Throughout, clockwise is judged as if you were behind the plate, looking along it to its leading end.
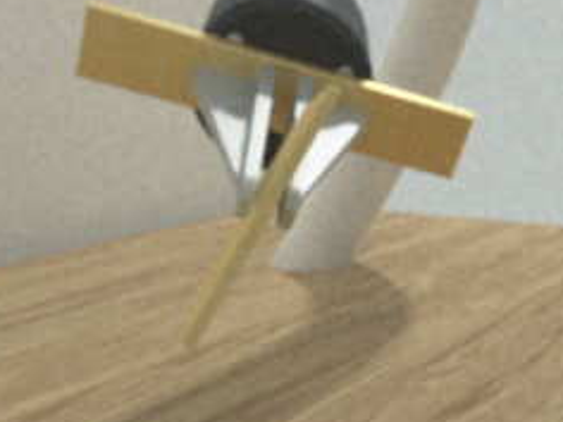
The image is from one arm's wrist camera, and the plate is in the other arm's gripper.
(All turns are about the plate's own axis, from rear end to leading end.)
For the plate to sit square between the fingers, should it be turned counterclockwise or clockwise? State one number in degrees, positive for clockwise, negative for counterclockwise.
16
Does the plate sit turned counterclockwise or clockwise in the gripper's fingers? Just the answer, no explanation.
counterclockwise
